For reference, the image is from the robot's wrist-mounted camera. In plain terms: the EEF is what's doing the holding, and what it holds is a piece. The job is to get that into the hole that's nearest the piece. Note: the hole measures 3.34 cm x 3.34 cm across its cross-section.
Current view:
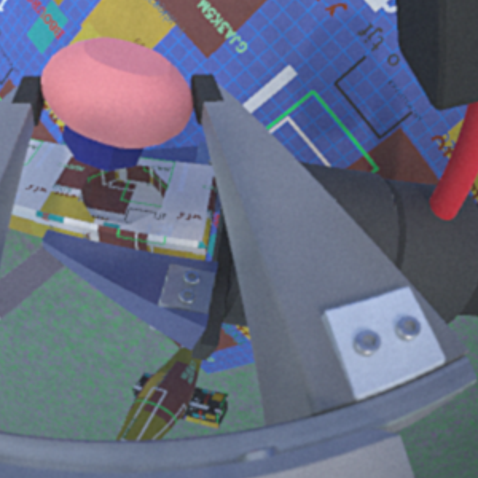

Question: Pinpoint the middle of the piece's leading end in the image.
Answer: [102, 145]

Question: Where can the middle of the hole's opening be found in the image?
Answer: [123, 190]

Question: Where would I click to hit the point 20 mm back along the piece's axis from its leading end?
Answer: [114, 100]

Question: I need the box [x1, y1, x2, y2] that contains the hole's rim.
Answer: [80, 162, 166, 223]

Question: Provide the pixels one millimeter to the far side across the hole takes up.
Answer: 1.7

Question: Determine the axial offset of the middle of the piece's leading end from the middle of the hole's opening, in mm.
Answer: 23

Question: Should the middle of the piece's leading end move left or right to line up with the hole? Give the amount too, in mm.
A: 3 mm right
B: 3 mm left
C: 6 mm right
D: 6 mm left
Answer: C

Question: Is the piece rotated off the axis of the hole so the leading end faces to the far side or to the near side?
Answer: near side

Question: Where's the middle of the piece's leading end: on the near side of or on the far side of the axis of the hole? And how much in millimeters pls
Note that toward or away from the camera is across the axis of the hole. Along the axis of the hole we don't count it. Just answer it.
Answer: 2 mm to the far side

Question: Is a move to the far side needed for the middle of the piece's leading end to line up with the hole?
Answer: no
